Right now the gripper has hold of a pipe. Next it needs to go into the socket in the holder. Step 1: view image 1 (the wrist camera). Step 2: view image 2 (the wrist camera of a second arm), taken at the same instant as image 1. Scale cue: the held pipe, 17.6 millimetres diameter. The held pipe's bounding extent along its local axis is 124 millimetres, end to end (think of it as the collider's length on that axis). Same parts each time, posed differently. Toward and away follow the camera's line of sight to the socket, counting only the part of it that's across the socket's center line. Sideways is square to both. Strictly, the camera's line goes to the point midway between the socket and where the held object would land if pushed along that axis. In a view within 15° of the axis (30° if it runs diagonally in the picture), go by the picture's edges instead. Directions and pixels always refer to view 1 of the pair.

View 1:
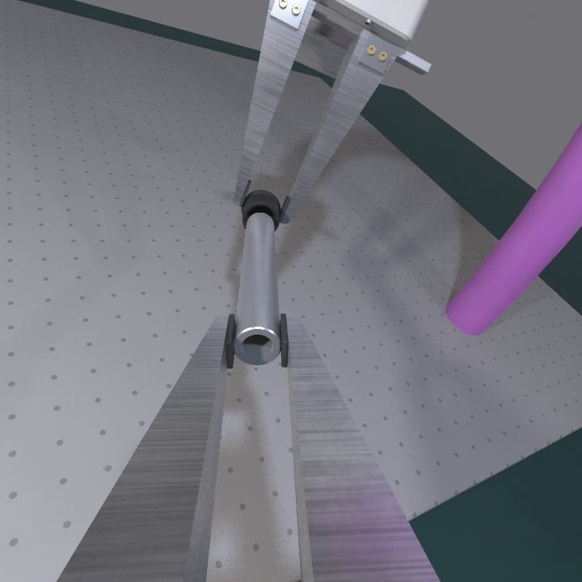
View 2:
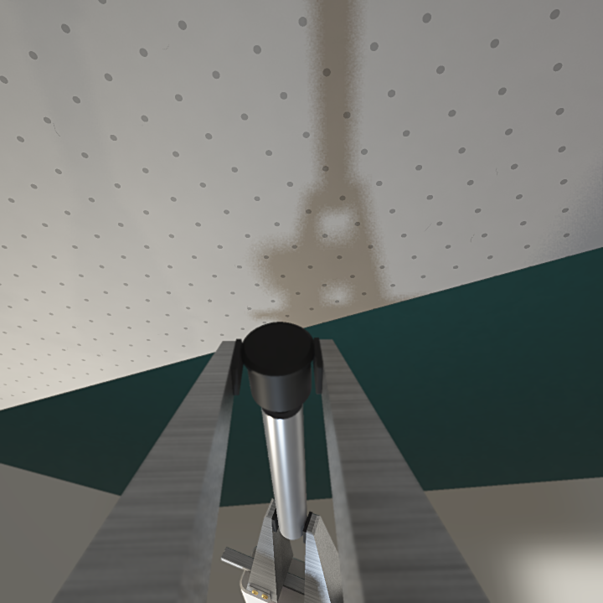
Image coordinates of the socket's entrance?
[261, 220]

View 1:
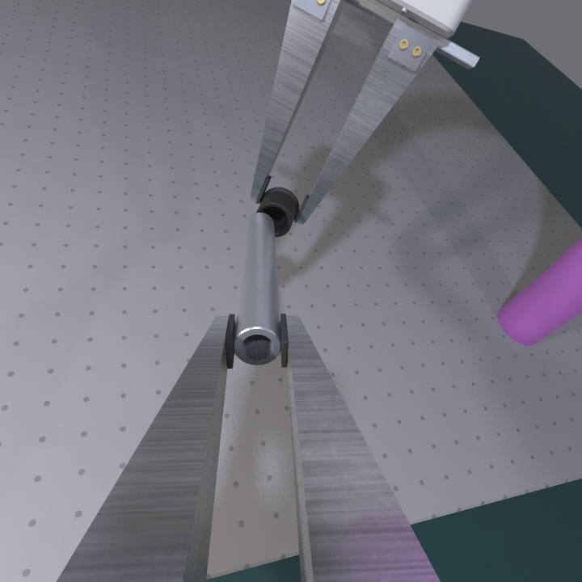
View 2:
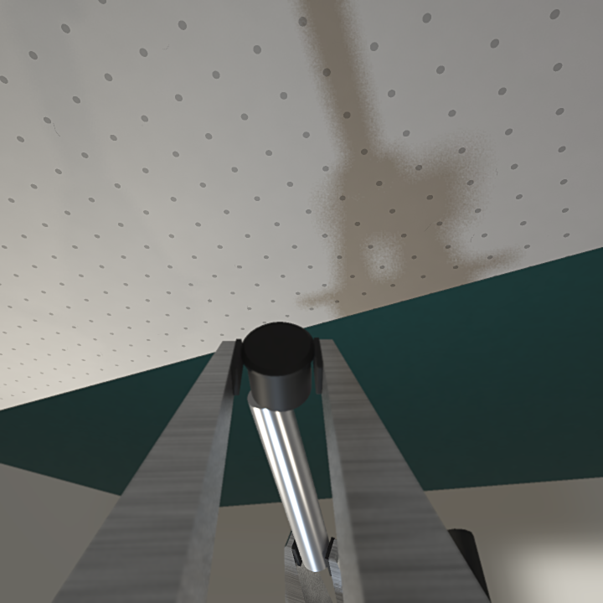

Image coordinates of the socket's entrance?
[273, 220]

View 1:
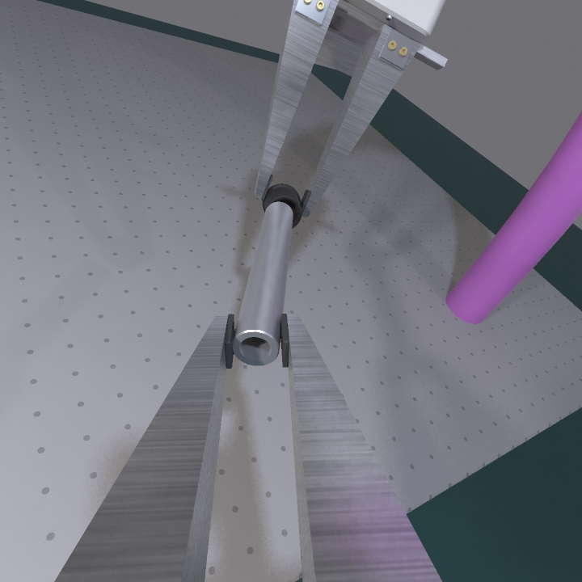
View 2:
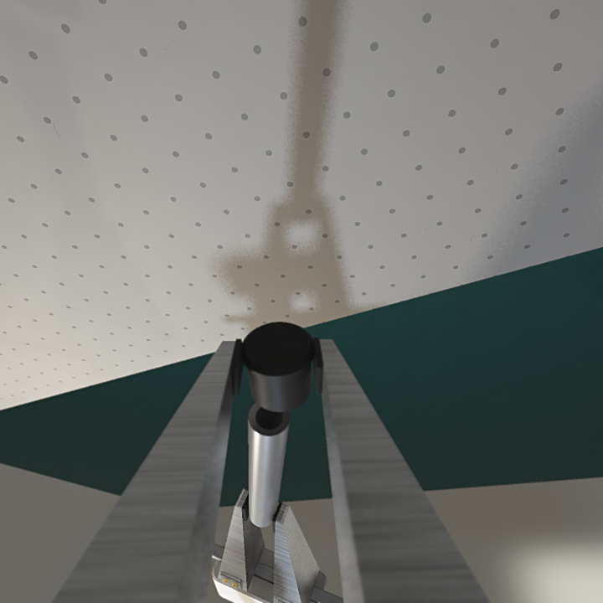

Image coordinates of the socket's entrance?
[284, 213]
